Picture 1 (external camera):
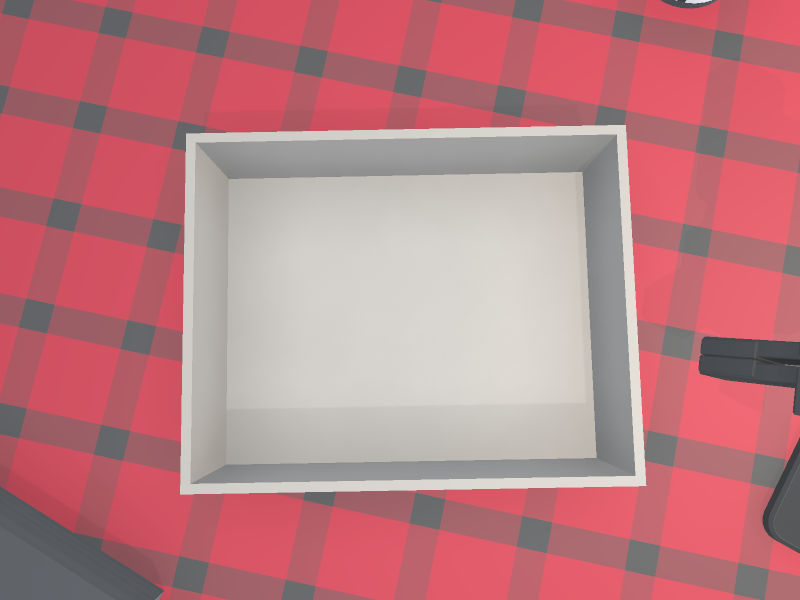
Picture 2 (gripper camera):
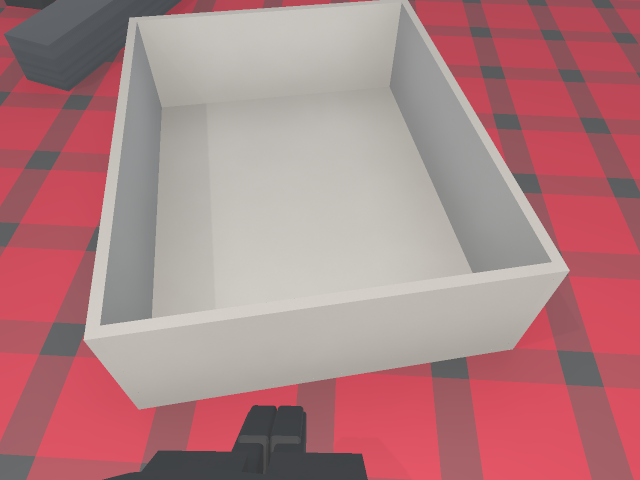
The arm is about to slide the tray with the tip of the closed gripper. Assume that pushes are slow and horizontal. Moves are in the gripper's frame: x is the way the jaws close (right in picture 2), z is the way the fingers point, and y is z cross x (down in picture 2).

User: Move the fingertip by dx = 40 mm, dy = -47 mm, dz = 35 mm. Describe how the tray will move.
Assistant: It slides, and turns counterclockwise by about 10° (seen from above).

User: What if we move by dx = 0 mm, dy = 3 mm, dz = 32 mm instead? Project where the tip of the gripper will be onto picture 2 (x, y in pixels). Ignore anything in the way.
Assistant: [284, 422]

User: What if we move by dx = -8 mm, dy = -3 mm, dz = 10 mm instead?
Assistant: [253, 426]

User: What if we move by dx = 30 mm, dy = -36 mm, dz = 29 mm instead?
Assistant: [377, 307]
